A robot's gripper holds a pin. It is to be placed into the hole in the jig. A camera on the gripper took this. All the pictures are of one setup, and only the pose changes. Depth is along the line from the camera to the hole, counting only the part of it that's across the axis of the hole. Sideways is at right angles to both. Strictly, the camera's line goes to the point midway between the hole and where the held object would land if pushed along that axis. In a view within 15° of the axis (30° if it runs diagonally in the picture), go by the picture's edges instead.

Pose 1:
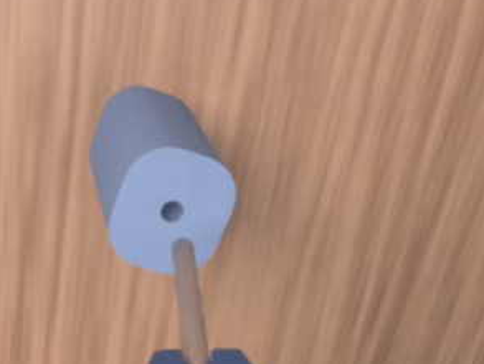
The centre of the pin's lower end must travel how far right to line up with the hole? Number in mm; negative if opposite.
1
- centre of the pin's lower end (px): (182, 246)

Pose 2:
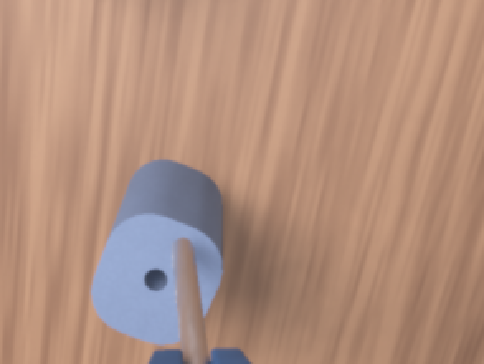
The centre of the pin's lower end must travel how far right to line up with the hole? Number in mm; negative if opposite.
-4
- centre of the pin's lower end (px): (182, 246)

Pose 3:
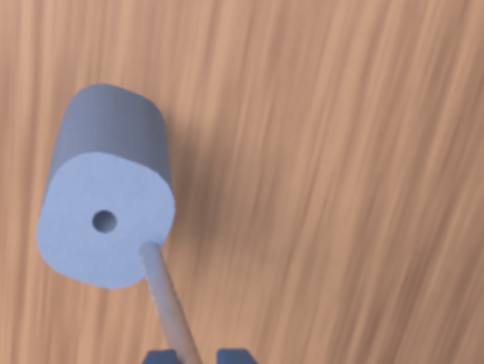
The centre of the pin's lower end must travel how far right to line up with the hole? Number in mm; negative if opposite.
-8
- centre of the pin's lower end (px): (149, 250)

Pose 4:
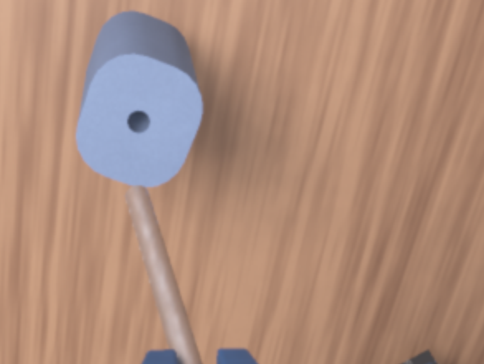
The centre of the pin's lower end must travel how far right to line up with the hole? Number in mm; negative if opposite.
1
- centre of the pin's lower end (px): (136, 193)

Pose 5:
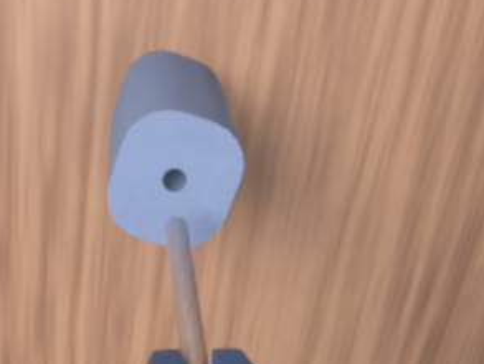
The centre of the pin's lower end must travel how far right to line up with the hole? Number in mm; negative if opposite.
1
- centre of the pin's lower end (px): (175, 225)

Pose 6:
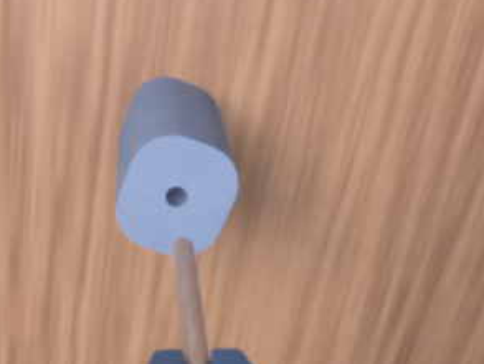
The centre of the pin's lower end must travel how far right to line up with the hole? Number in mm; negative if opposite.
0
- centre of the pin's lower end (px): (182, 246)

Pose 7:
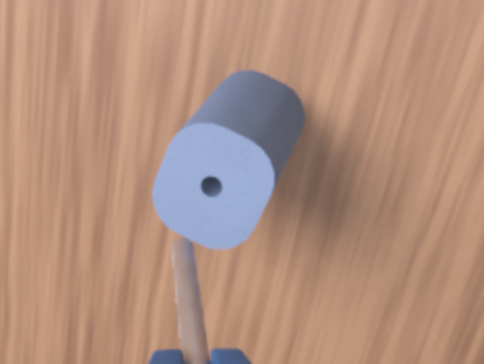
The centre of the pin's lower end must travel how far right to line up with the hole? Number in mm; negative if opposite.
0
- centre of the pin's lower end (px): (182, 246)

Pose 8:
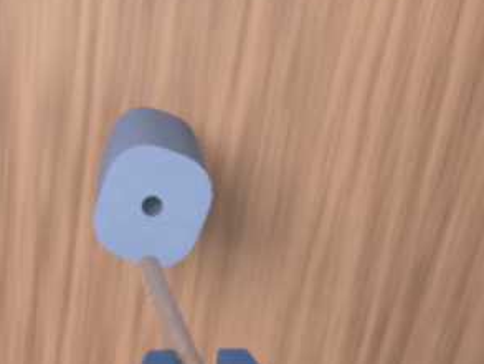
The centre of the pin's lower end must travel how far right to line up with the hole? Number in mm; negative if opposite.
2
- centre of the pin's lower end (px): (148, 264)
